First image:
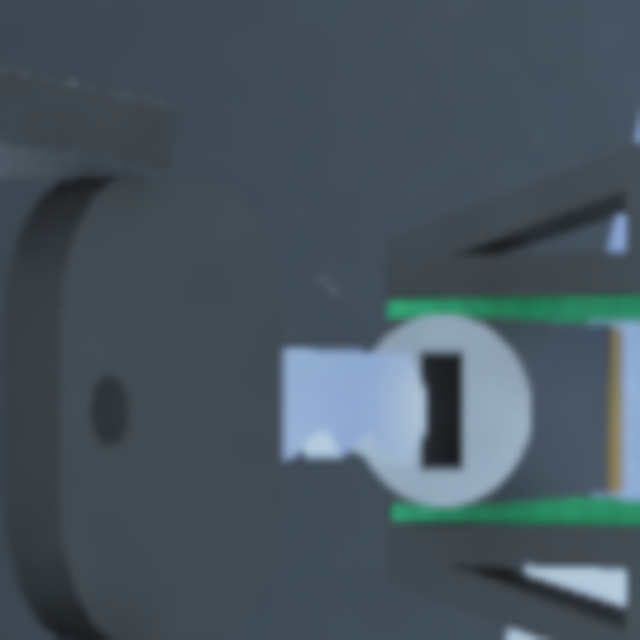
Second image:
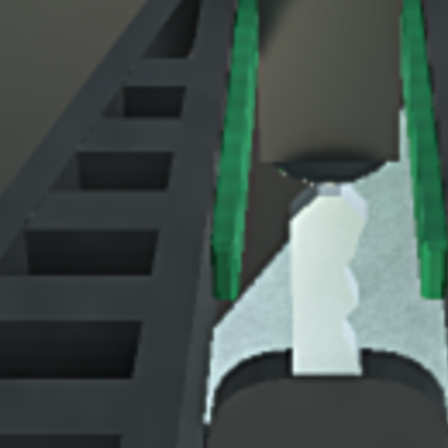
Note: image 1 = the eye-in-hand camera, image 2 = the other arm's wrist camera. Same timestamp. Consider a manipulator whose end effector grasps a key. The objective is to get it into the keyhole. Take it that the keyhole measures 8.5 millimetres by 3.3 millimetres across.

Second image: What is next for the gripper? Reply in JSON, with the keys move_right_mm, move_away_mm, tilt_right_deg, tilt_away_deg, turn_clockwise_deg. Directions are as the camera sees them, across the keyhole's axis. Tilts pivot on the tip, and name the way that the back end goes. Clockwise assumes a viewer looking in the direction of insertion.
{"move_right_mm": 0.0, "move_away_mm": 0.3, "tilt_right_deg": 0, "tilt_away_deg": 0, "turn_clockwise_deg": 0}
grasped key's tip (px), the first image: (409, 410)
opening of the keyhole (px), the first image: (442, 410)
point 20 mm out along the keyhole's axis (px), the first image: (319, 411)
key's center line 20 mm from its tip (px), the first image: (279, 410)
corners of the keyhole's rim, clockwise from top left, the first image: (421, 351), (463, 351), (463, 469), (421, 469)
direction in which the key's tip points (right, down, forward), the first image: [0.39, 0.00, 0.92]
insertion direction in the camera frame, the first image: [0.39, 0.00, 0.92]
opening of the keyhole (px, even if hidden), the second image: (329, 131)
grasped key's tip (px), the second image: (329, 186)
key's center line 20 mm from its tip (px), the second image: (329, 341)
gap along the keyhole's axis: 6.4 mm
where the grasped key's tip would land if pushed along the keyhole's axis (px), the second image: (329, 133)
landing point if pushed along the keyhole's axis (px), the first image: (445, 410)
